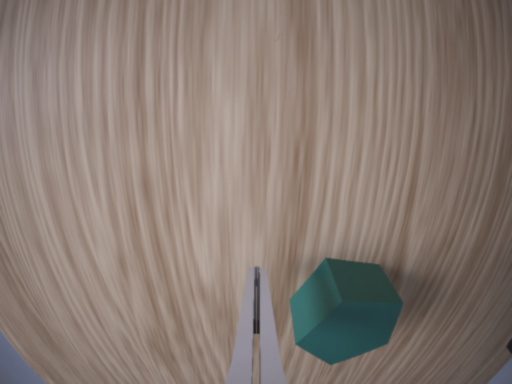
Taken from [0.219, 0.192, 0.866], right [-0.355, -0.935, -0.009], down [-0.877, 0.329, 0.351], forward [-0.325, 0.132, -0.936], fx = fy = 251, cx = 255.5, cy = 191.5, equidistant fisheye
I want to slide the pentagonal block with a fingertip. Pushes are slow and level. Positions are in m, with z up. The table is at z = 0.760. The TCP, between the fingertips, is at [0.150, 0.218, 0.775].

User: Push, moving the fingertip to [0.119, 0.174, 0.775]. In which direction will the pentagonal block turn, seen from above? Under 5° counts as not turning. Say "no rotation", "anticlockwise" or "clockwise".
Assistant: clockwise

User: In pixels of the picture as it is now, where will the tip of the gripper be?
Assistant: [357, 289]

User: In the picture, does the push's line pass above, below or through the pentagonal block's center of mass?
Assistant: Above it
